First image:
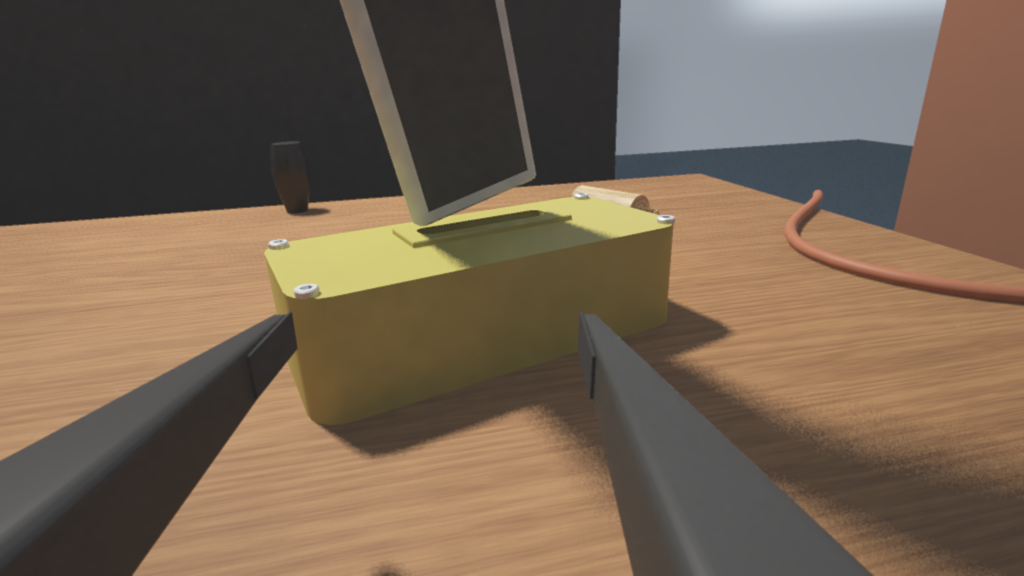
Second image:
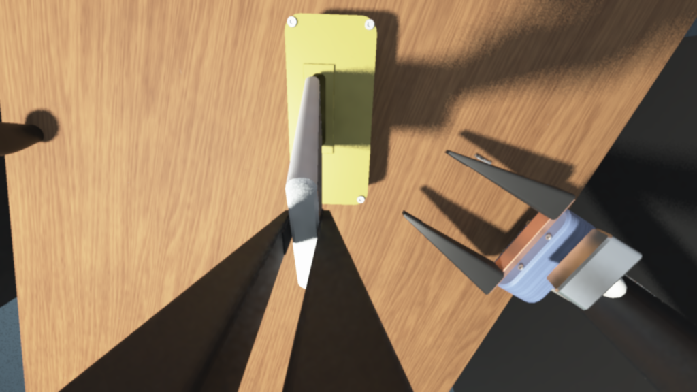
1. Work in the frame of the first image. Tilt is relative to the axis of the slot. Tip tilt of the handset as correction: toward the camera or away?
As correction, the tip should be tilted 10.4° toward the camera.

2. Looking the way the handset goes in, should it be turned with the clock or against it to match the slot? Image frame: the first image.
With it

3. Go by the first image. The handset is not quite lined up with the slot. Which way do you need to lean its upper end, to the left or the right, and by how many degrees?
To the right, 10.2°

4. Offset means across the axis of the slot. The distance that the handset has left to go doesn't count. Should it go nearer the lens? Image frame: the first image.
Yes

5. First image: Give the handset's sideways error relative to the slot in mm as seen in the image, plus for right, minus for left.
-2 mm

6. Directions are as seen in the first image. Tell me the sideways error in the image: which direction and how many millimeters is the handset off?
Left, 2 mm
